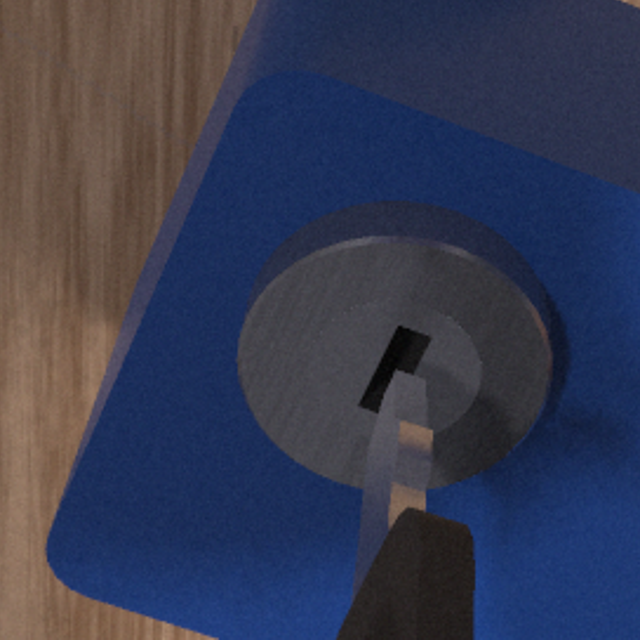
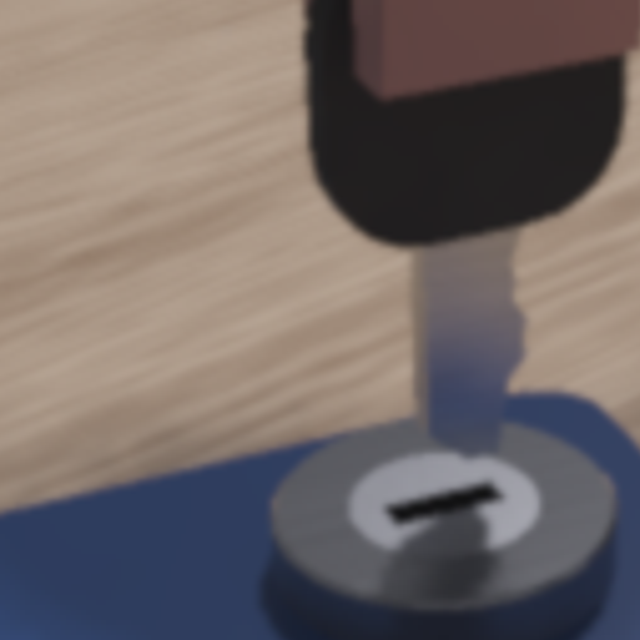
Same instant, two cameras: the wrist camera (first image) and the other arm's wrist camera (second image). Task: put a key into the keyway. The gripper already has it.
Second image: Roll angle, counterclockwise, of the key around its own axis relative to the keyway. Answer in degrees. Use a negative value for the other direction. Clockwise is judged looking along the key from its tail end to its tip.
1
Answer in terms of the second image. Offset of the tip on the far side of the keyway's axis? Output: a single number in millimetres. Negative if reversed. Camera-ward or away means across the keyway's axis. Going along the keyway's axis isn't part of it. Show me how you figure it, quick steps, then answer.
The second image: tip at [475, 448], keyway at [444, 503]
The first image: tip at [405, 386], keyway at [394, 371]
Let g be the gap along the axis, d the offset away from the second image's camera, and s the offset to the right in the second image
s ≈ 2.5 mm
In the second image it looks 4.2 mm out along the axis: 0.84 g + 0.55 d = 4.2
In the first image it looks 1.1 mm out along the axis: 0.66 g - 0.48 d - 0.57 s = 1.1
Solving: g = 4.4 mm, d = 0.8 mm
Answer: 0.8
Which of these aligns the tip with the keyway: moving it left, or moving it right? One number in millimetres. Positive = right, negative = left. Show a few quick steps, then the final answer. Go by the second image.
Tip at [475, 448], keyway at [444, 503]
Gap along the axis ≈ 4.4 mm
Pushed straight in, it lands at [476, 496]
Its miss has a component of 32.4 px right
Scale that way ≈ 12.8 px/mm
Offset = 32.4 / 12.8 = 2.5 mm
Answer: -2.5
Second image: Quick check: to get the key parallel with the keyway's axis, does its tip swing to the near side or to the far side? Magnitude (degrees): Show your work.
If it were straight, the key would be seen about 58° from end-on
It's seen about 58° from end-on
Its tail end leans 58 - 58 = 0°
Answer: 0°
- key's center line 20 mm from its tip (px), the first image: [388, 596]
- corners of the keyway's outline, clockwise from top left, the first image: [398, 324], [432, 336], [390, 417], [357, 405]
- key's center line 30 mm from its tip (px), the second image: [469, 88]
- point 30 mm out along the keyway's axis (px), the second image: [434, 151]
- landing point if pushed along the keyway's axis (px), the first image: [408, 348]
